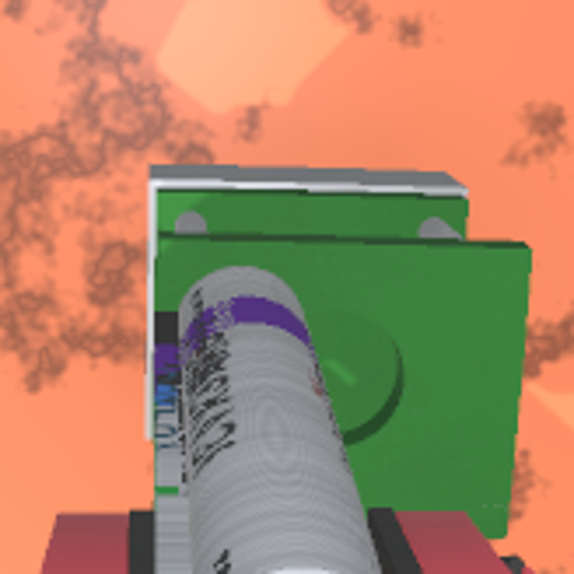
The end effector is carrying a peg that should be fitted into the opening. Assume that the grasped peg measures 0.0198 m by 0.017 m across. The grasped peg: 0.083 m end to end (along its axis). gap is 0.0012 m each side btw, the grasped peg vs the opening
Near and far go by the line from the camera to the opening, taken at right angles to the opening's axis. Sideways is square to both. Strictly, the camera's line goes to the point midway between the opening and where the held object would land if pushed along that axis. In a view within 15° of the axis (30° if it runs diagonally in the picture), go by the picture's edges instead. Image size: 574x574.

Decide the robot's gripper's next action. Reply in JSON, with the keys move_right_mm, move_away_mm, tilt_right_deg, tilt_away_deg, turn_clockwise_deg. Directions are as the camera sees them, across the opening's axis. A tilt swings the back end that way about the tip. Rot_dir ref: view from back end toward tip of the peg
{"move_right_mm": 9.4, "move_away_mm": 11.9, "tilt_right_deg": 2, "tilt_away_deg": -4, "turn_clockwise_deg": 1}
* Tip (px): (239, 326)
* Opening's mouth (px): (333, 379)
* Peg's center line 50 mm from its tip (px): (268, 489)
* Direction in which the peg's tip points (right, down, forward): [0.00, -0.36, 0.93]
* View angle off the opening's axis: 18 deg
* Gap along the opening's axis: 2 mm
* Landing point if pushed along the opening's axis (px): (239, 323)
